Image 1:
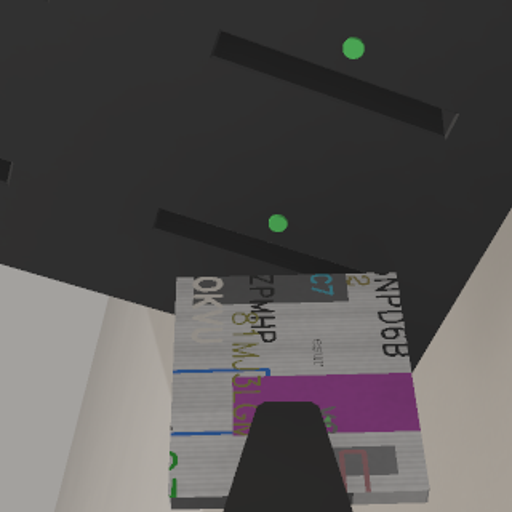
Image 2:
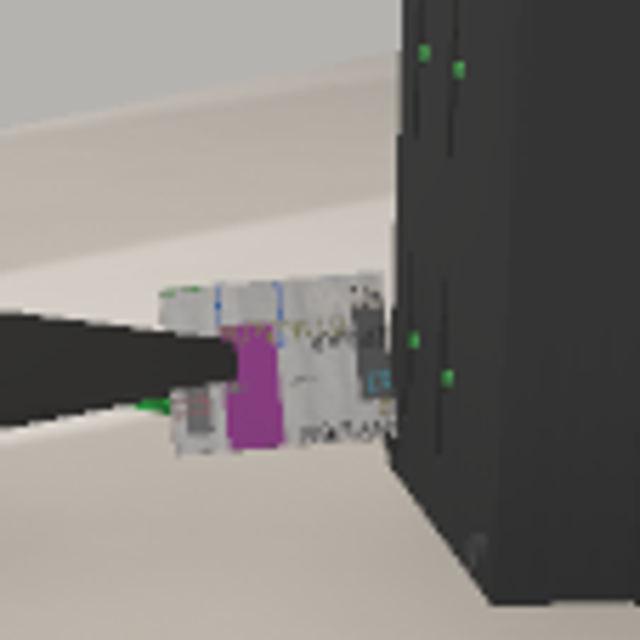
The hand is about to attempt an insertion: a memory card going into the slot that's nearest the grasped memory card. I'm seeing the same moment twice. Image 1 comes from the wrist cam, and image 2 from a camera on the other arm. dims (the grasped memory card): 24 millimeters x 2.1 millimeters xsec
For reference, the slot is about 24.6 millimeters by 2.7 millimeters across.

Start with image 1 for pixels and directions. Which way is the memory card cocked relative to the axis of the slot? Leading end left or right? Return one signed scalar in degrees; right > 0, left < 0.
-4
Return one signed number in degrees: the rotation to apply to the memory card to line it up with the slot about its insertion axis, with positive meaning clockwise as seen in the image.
20
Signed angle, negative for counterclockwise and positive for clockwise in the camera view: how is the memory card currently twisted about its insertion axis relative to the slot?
-20°
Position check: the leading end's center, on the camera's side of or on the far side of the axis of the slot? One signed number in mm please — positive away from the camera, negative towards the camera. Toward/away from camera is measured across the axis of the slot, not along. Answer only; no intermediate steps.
1.7
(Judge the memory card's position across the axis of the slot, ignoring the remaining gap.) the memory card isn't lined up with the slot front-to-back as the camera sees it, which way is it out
back, away from the camera
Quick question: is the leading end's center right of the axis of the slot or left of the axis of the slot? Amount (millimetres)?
2.6 mm right
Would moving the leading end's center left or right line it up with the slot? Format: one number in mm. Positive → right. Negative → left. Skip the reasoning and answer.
-2.6
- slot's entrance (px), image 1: (264, 252)
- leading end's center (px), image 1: (286, 281)
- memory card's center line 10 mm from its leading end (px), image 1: (289, 341)
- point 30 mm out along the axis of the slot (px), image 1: (251, 449)
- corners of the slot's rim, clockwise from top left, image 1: (160, 209), (371, 276), (362, 293), (154, 229)
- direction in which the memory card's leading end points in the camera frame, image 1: [-0.04, -0.74, 0.67]
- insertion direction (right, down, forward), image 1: [0.03, -0.74, 0.67]
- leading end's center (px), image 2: (388, 354)
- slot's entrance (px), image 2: (408, 335)
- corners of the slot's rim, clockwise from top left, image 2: (409, 250), (413, 253), (407, 420), (403, 415)
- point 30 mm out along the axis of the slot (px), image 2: (200, 339)
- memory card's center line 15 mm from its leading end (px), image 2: (285, 363)
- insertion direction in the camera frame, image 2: [0.99, -0.02, 0.12]
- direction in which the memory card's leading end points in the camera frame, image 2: [0.99, -0.09, 0.12]
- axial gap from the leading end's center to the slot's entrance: 2.6 mm
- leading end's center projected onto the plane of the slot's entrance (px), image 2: (406, 354)
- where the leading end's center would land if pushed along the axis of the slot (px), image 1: (287, 266)
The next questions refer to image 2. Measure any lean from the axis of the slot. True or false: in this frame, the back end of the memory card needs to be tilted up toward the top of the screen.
True
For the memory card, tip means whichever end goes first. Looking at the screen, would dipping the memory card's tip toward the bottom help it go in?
Yes
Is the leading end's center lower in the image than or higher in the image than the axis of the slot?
lower
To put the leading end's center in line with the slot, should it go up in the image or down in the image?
up
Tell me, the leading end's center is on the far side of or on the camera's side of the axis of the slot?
far side
